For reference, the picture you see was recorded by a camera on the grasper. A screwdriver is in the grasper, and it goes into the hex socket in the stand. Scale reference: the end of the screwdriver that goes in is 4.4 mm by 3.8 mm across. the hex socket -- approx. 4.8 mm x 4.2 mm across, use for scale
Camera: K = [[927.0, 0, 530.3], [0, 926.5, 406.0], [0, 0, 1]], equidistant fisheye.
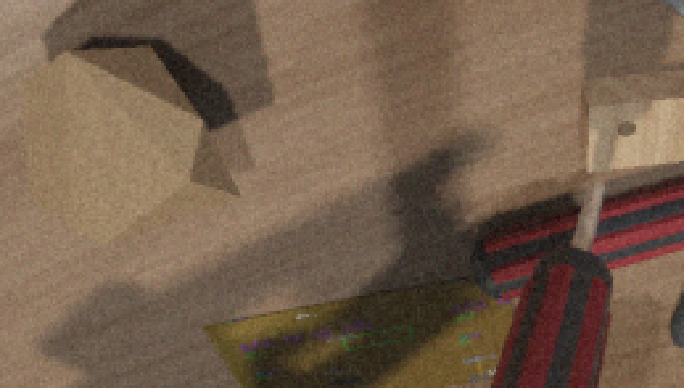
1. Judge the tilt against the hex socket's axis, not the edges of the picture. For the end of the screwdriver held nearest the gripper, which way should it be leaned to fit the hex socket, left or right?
right
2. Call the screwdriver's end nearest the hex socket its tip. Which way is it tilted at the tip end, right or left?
right
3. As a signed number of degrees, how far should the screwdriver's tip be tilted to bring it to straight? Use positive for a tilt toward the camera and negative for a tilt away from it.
+23.5°
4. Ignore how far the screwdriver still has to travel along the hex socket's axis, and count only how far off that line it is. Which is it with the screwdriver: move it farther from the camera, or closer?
Move it closer to the camera, 12.6 mm.
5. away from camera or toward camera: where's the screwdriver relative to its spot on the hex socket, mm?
away from camera, 12.6 mm
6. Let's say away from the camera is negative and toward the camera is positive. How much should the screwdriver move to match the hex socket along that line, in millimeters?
+12.6 mm
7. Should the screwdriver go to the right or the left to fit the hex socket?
It should go to the right.
